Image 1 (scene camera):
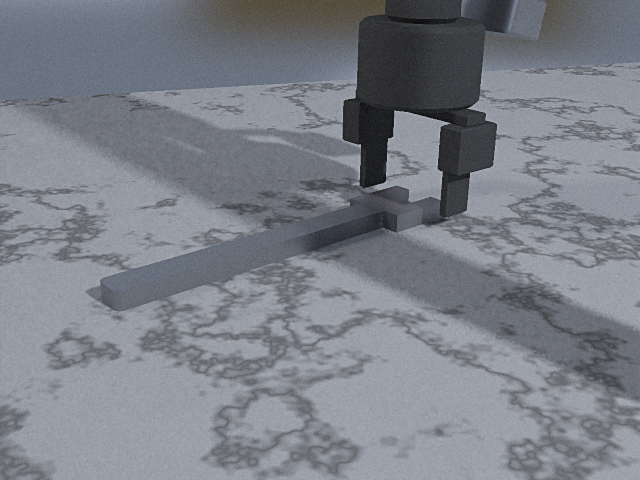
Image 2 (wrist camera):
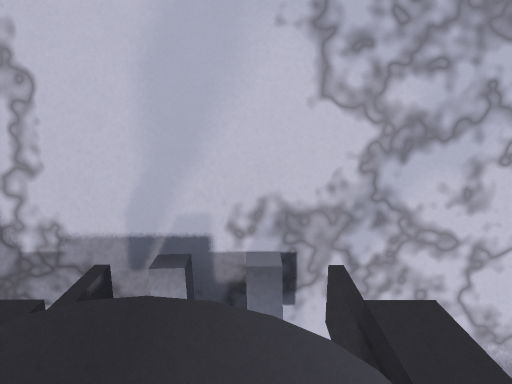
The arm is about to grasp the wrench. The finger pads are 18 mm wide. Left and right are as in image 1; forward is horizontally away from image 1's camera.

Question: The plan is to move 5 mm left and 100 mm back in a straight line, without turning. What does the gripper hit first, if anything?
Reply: The wrench
